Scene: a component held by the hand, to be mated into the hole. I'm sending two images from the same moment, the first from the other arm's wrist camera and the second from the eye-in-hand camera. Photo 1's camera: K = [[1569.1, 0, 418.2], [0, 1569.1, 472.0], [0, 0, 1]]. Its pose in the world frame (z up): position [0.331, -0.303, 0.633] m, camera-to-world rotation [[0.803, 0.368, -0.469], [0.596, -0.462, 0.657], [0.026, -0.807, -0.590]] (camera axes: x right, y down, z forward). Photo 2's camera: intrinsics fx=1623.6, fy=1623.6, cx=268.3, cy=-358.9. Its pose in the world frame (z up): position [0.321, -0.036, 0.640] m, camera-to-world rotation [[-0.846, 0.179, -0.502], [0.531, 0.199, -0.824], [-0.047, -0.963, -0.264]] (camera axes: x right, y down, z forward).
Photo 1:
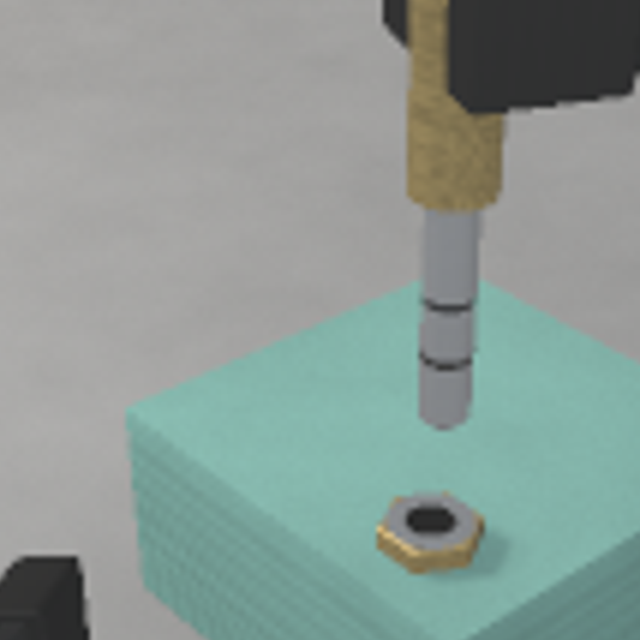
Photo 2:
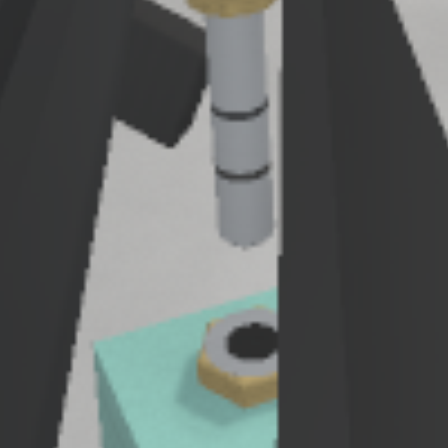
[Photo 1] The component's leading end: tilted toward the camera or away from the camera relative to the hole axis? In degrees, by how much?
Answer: 0 degrees

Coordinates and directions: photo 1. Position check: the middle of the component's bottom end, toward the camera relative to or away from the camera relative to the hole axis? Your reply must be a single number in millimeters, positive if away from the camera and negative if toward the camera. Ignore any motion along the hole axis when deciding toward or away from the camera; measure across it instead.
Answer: 0.5
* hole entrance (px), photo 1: (430, 520)
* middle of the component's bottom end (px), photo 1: (443, 419)
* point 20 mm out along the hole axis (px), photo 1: (436, 386)
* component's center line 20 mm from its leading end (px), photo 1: (449, 272)
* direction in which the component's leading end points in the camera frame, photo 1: [-0.03, 0.81, 0.59]
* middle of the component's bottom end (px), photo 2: (246, 235)
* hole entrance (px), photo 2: (253, 342)
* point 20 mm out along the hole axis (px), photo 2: (244, 191)
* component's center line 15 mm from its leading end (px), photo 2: (239, 117)
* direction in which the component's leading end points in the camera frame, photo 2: [0.05, 0.96, 0.26]
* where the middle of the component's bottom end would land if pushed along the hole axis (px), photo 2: (253, 349)
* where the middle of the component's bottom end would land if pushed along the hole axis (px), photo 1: (439, 518)
